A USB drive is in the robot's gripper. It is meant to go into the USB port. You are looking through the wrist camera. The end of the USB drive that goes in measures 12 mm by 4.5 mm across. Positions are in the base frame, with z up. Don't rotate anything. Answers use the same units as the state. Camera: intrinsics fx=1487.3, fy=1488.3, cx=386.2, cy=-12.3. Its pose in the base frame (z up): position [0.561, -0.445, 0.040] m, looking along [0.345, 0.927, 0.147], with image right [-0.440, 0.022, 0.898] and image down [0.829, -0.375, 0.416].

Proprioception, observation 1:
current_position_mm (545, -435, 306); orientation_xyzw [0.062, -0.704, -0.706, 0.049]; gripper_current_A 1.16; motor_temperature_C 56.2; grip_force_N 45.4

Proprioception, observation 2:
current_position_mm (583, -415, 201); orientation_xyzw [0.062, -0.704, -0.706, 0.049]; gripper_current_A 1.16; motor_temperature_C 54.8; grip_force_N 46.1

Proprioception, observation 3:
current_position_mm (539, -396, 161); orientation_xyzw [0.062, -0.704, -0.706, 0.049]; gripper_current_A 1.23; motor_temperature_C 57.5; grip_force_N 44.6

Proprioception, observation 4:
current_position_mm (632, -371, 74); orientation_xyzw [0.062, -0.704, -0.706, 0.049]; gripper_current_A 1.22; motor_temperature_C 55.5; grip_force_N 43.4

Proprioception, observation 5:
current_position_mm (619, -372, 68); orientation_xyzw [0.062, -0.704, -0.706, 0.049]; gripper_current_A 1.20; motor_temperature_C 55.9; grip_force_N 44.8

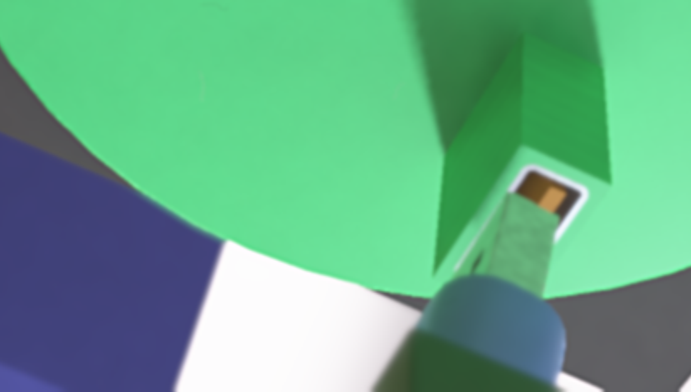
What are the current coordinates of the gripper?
(619, -372, 68)

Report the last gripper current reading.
1.20 A

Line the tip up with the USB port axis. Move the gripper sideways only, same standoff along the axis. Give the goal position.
(619, -372, 70)
